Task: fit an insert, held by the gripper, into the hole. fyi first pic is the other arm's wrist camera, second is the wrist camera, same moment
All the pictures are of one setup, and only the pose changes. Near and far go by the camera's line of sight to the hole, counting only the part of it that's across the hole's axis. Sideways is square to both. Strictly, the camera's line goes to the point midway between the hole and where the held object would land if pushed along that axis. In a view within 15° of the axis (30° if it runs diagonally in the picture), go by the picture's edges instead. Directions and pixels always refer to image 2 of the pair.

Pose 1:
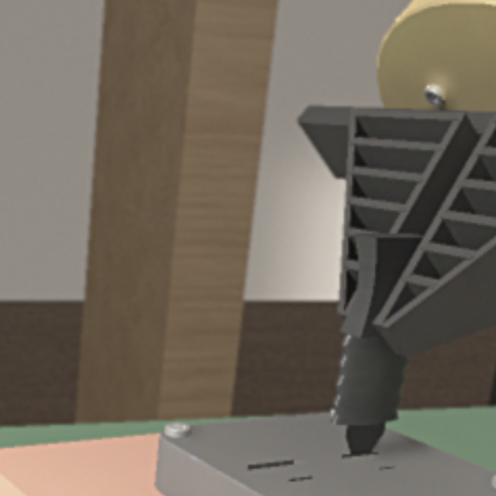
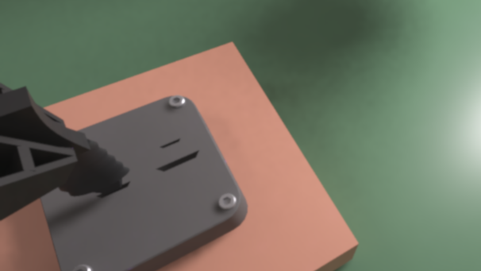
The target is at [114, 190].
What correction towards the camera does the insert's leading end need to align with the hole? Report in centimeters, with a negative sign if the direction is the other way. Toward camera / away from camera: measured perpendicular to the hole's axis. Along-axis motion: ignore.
0.0
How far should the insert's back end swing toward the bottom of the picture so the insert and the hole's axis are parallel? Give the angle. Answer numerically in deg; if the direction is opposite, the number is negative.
0
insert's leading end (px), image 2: [114, 190]
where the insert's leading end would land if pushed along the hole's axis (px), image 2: [114, 190]

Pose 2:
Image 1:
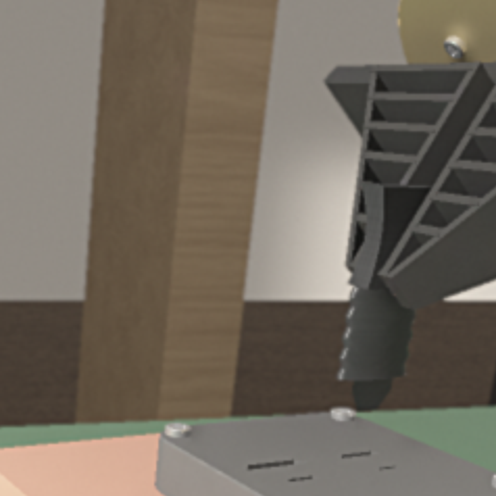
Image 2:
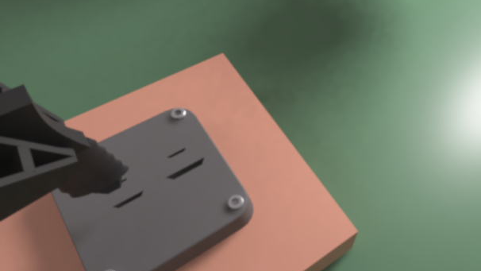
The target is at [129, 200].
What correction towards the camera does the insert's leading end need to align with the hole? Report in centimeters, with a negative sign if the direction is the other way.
0.0
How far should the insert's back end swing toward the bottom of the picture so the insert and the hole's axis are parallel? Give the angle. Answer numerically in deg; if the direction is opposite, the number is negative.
0
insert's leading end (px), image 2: [113, 190]
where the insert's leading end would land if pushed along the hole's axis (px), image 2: [129, 200]

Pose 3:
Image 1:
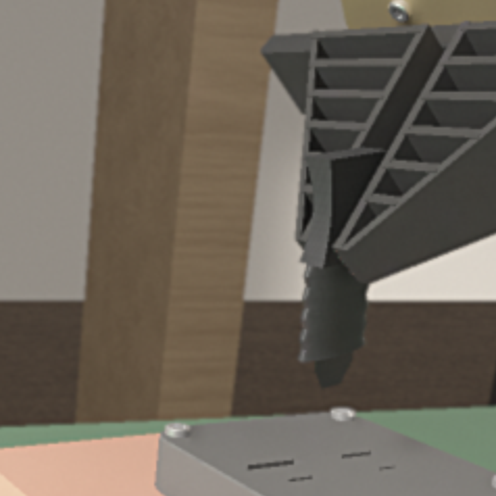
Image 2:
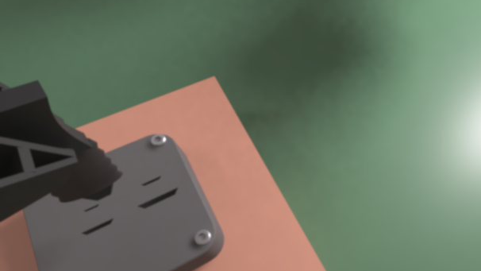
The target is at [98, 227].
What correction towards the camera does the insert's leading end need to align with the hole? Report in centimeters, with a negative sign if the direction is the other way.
-0.6
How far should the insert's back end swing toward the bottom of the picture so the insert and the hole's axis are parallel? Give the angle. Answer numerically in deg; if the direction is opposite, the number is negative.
8
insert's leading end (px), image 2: [103, 196]
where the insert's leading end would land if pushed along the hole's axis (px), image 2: [129, 211]

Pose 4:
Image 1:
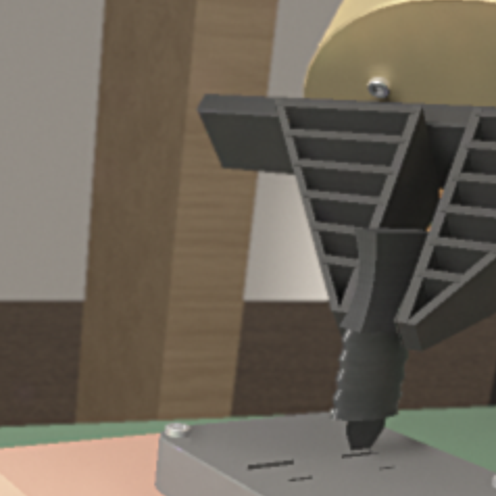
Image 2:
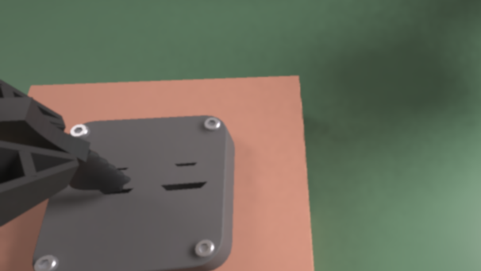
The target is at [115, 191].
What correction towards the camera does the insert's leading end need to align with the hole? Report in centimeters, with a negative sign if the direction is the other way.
0.0
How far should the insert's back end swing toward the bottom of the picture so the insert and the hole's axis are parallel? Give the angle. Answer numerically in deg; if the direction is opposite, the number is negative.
0
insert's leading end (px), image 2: [114, 190]
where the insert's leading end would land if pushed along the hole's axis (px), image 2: [116, 192]

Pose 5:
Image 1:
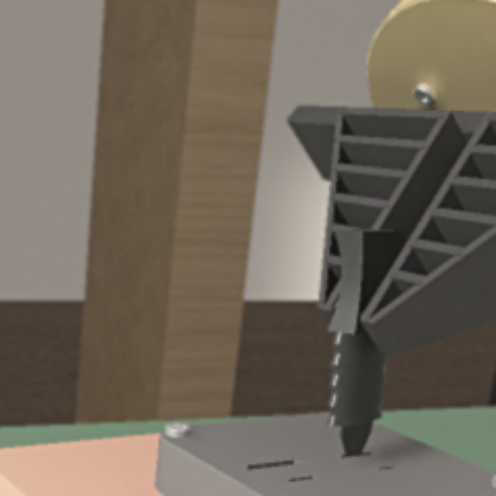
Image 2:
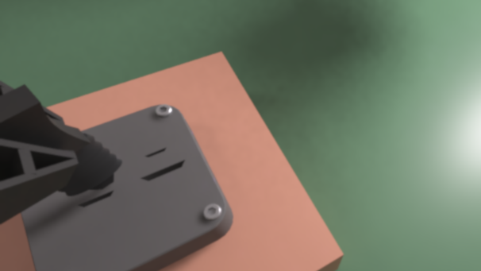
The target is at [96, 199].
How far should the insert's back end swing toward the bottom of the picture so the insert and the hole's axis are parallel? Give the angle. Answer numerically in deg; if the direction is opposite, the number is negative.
-2
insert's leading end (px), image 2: [107, 185]
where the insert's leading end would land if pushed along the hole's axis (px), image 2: [109, 186]
